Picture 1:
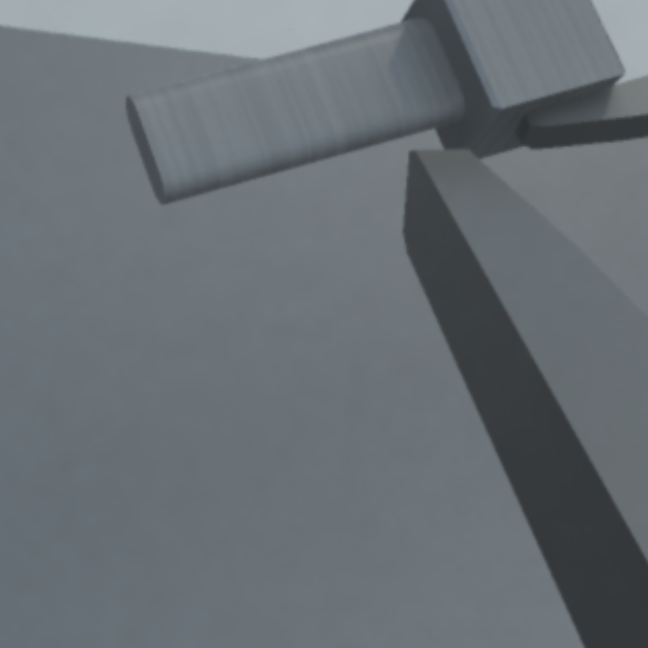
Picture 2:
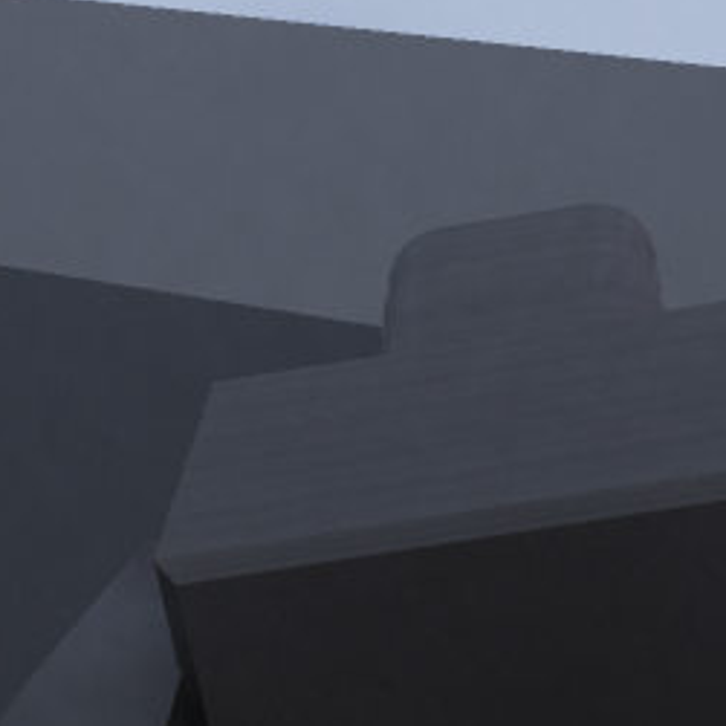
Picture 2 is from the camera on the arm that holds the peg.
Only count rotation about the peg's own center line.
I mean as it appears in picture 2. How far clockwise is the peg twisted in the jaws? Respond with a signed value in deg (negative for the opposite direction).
-10
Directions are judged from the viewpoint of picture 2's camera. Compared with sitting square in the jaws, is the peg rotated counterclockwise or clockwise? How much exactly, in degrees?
10° counterclockwise
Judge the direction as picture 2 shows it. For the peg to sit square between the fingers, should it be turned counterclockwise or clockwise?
clockwise
